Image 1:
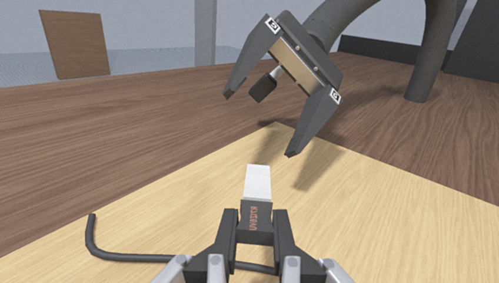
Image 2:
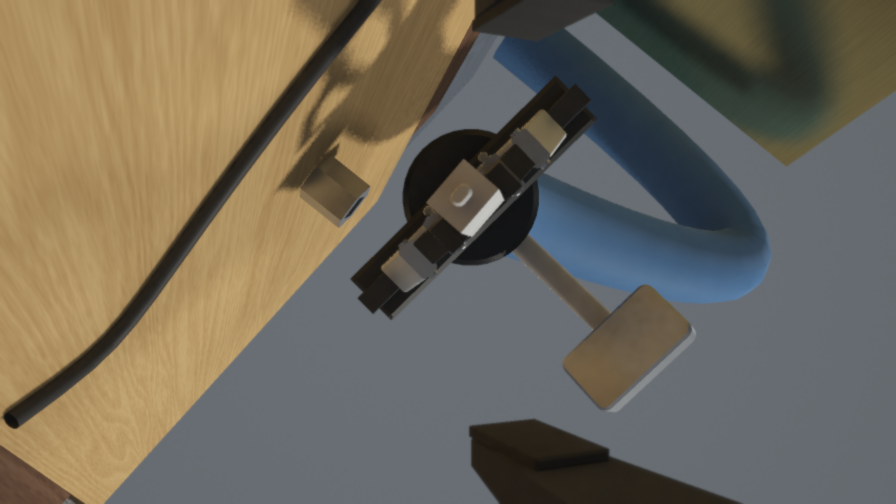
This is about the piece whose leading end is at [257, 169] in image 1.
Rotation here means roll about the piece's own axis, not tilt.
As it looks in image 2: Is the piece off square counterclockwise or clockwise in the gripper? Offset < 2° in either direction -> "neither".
Counterclockwise
